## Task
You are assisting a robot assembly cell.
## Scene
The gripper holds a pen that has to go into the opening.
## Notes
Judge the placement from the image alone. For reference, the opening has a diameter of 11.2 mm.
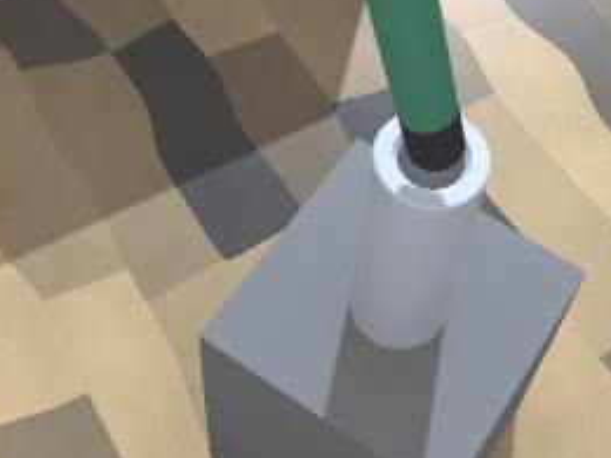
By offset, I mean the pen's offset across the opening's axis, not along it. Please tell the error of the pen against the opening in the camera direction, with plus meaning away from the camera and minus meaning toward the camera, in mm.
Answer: -0.8 mm

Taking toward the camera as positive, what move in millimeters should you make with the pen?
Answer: -0.8 mm

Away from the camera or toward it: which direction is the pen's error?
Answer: Toward the camera.

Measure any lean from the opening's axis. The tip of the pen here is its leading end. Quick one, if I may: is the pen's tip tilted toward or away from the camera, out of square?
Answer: Away

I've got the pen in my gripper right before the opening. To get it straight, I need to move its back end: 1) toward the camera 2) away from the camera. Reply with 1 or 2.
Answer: 2

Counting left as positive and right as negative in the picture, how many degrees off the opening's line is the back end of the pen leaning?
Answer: 13°

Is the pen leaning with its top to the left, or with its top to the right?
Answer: Top to the left
